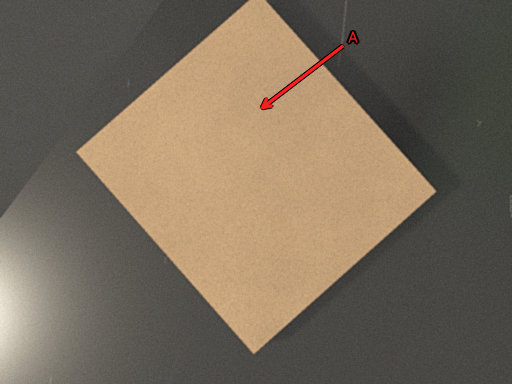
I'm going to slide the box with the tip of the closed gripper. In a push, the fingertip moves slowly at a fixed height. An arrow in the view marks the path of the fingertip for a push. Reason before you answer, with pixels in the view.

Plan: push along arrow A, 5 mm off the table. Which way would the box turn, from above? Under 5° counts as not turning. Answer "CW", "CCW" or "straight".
Center of mass: [256, 173]
Path: [342, 46] to [262, 107]
Looking along the push, its line passes 25 mm right of the center of mass.
Pushing on the right turns it counterclockwise.
Answer: CCW
